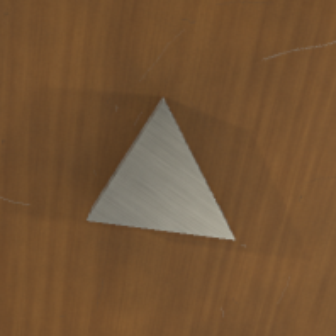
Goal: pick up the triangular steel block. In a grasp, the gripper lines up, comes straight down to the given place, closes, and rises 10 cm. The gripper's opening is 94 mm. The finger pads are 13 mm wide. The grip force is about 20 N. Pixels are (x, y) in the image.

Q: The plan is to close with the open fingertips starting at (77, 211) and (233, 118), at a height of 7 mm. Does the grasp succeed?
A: Yes.
